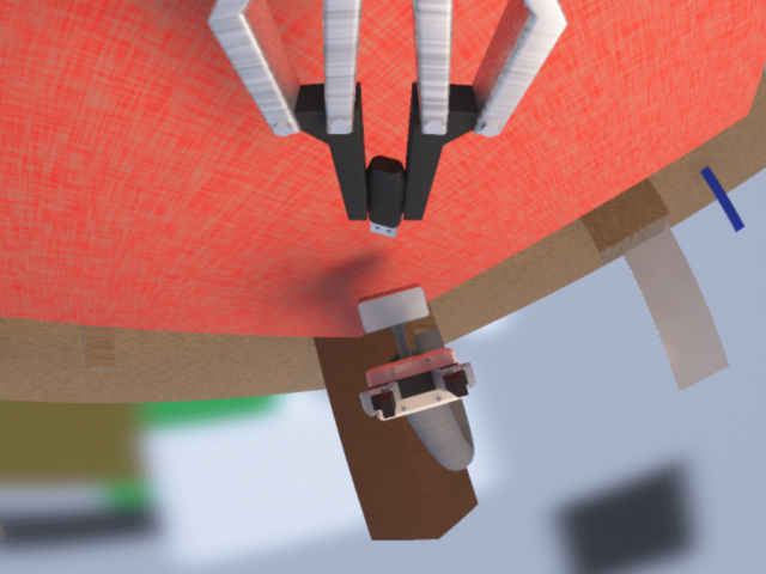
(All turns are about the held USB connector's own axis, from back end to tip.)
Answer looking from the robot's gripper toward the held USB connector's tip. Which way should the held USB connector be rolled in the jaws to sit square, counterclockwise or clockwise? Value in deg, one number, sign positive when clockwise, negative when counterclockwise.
-17
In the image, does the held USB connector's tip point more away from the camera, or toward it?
Away
